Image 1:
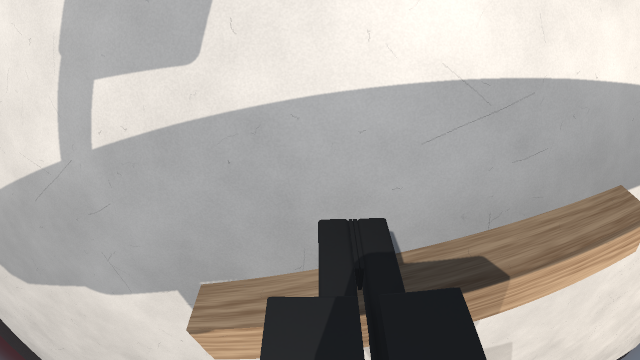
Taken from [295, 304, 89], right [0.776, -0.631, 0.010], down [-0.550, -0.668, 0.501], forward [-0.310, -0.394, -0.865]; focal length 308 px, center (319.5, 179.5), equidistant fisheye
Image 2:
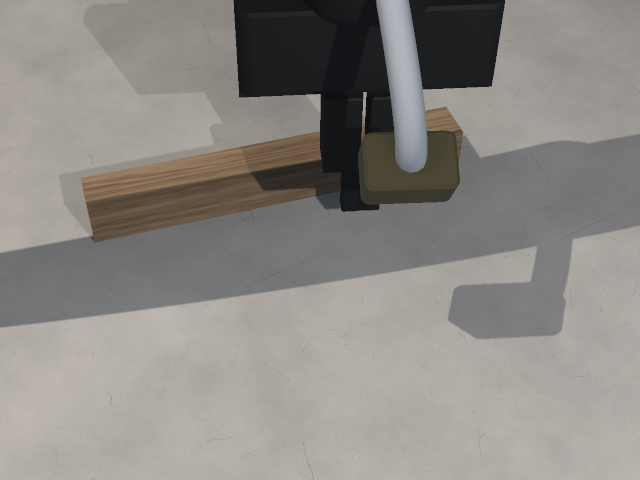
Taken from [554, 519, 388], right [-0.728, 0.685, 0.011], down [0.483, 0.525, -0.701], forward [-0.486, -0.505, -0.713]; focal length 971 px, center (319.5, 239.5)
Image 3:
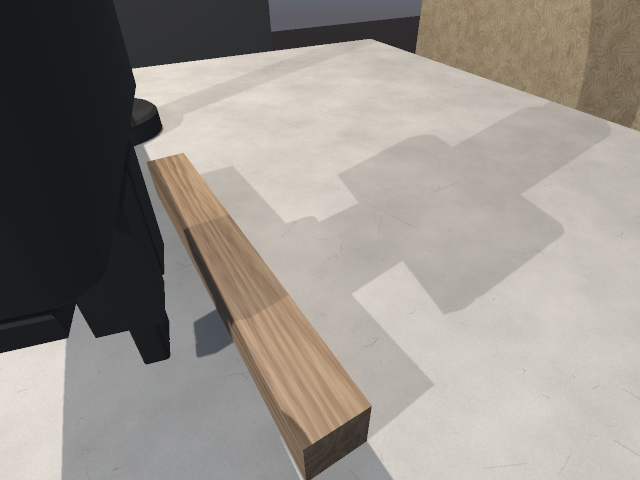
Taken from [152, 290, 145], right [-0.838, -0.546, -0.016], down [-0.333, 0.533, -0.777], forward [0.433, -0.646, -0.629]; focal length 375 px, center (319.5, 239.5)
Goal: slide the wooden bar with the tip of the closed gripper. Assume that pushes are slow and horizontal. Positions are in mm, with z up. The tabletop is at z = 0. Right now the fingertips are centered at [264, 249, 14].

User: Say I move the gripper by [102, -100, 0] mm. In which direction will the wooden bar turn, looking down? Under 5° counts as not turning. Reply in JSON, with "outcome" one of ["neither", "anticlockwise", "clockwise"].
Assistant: {"outcome": "clockwise"}
